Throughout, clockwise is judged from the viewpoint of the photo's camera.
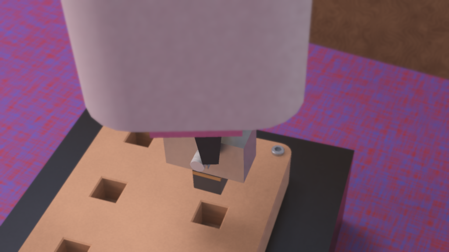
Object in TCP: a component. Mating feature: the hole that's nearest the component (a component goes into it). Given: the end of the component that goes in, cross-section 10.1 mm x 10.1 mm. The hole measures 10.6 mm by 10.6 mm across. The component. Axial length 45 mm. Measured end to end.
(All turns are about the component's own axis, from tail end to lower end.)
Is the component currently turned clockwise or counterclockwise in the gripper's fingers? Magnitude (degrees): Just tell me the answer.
20 deg clockwise
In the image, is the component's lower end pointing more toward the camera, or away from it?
Away
